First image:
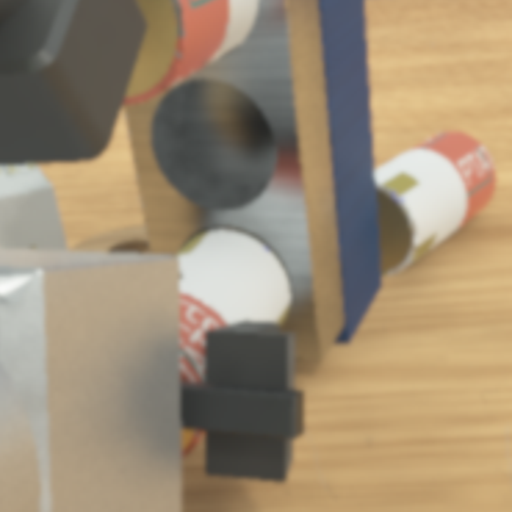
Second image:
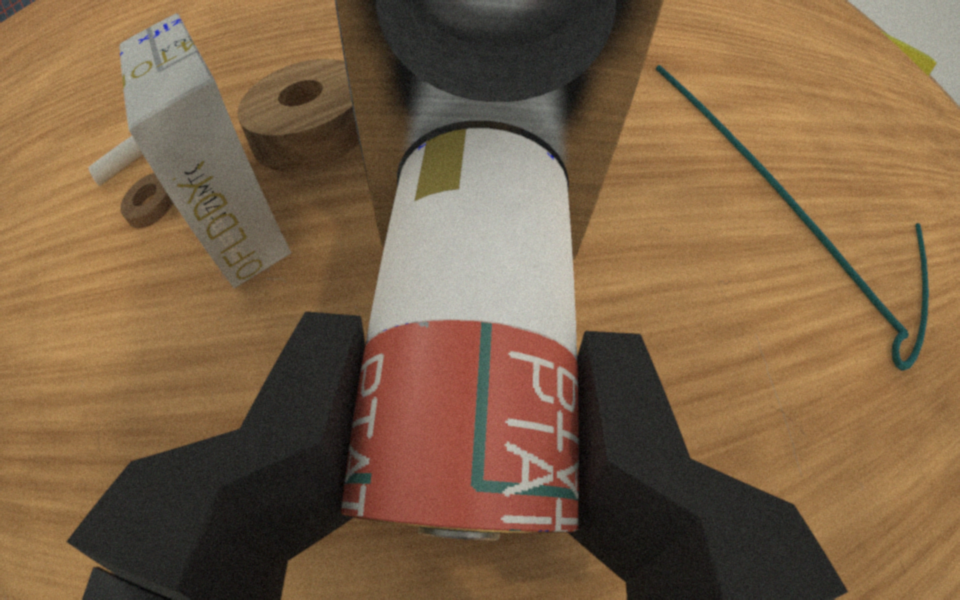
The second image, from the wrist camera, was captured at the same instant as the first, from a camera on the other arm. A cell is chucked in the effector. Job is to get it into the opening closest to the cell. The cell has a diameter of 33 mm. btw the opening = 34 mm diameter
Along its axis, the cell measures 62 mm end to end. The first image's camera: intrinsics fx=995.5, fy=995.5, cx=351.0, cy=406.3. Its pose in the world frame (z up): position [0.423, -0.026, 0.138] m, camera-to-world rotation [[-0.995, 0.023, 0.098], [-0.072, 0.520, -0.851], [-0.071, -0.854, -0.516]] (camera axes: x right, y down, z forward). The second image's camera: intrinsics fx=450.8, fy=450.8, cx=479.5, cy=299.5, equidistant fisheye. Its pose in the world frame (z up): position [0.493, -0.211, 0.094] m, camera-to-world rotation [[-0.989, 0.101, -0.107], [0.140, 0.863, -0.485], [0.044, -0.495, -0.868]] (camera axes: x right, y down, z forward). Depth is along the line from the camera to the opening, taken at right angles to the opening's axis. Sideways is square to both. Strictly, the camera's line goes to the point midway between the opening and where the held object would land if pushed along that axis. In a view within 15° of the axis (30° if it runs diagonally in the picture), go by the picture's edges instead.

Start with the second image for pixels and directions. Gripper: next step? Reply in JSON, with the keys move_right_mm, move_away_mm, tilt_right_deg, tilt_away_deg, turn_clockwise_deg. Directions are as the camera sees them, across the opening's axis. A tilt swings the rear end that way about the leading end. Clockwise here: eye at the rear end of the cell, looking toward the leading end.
{"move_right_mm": -0.2, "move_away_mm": -0.4, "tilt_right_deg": 0, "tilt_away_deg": -1, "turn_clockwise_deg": 0}
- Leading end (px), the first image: [232, 286]
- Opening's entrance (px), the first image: [232, 284]
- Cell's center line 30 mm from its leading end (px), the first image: [189, 338]
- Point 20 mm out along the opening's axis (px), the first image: [204, 316]
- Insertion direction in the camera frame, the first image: [0.26, -0.52, 0.82]
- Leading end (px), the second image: [483, 191]
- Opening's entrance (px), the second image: [482, 188]
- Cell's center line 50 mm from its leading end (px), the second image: [464, 454]
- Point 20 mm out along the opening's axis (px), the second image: [476, 273]
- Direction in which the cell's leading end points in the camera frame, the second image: [0.06, -0.87, 0.48]
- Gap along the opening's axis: 0.4 mm
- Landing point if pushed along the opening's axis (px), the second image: [483, 189]
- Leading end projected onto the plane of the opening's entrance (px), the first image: [233, 285]

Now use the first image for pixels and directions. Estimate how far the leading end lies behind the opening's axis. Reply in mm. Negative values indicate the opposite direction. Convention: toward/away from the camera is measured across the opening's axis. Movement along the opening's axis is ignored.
0.2
